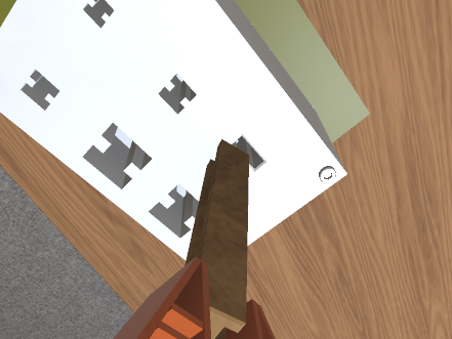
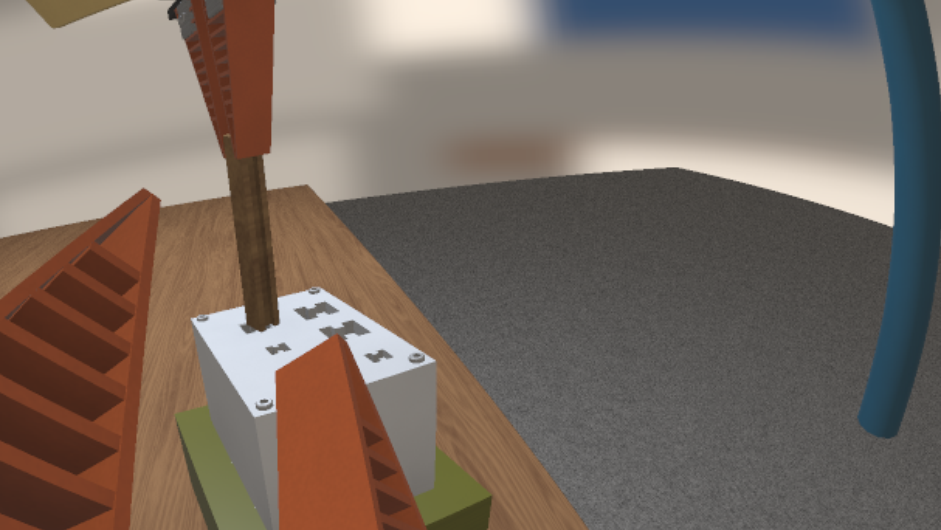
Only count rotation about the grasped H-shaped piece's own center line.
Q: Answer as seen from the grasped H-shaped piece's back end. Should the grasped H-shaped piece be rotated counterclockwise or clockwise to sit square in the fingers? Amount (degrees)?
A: Clockwise, 16°
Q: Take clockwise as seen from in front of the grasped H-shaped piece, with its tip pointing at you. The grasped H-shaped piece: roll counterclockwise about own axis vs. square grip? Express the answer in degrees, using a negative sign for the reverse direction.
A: -16
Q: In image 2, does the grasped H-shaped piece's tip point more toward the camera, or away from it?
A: Away
